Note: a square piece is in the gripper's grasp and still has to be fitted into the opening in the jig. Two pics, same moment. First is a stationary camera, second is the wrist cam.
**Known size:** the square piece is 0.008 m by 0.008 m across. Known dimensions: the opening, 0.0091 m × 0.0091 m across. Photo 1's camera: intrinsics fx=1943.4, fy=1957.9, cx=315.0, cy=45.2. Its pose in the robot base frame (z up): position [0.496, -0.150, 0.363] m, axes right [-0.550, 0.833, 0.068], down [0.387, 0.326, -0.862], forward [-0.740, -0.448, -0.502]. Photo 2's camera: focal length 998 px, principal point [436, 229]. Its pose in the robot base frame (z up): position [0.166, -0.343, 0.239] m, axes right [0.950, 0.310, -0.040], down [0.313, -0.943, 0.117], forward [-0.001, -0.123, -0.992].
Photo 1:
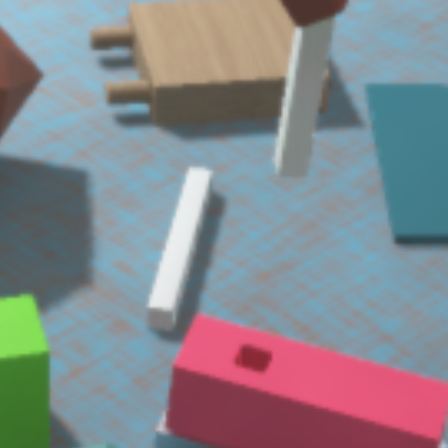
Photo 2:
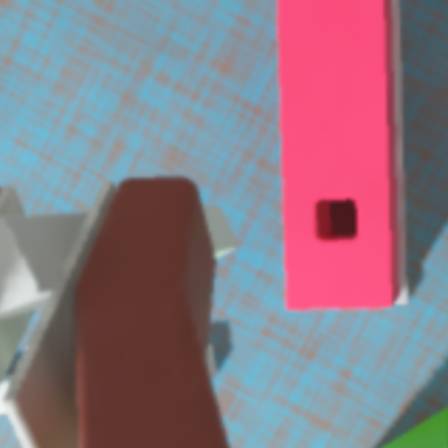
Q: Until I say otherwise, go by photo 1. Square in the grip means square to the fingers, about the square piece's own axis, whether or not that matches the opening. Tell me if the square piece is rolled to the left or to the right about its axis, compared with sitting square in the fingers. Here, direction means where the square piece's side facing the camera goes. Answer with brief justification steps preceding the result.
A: Across its tip, its midline runs from [276, 168] to [305, 168]
Square in the fingers, that would run from [276, 164] to [305, 171]
So it's rolled about 24° to the right
=> Right

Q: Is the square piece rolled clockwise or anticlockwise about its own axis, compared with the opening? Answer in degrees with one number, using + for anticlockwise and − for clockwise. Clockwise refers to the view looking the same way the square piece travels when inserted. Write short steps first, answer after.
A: Across its tip, its midline runs from [276, 168] to [305, 168]
Matched to the opening, that would run from [276, 164] to [305, 172]
So it's rolled about 25° anticlockwise
=> 25

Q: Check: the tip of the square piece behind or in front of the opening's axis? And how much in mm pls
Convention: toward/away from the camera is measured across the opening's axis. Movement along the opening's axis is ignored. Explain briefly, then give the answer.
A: Tip at [290, 168], opening at [254, 358]
Gap along the axis ≈ 54.3 mm
Pushed straight in, it lands at [263, 327]
Its miss has a component of 31.9 px away from the viewer
Scale that way ≈ 2.35 px/mm
Offset = 31.9 / 2.35 = 13.6 mm
=> Behind, 13.6 mm

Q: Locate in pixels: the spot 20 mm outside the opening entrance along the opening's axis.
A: [263, 300]

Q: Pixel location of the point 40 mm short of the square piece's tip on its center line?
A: [312, 39]

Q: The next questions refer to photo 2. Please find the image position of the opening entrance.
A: [336, 218]

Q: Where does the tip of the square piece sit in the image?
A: [208, 235]

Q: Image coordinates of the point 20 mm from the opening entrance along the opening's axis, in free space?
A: [322, 221]

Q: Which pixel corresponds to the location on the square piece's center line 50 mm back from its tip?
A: [91, 254]

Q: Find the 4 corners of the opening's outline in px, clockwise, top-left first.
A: [315, 198], [356, 197], [357, 239], [316, 240]

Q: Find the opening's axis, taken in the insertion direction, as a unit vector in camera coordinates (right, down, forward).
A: [0.04, -0.04, 1.00]

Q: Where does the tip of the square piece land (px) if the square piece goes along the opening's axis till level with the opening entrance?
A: [275, 224]
